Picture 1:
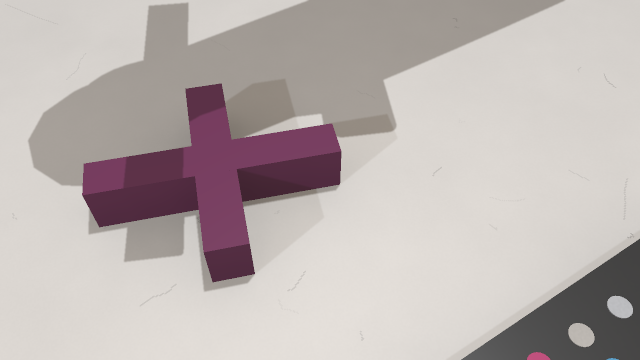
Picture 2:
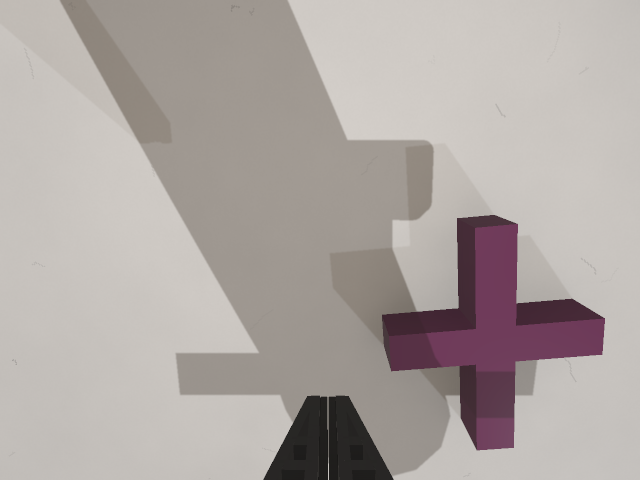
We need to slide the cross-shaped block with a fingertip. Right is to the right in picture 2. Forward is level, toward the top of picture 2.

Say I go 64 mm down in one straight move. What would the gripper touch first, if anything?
The table
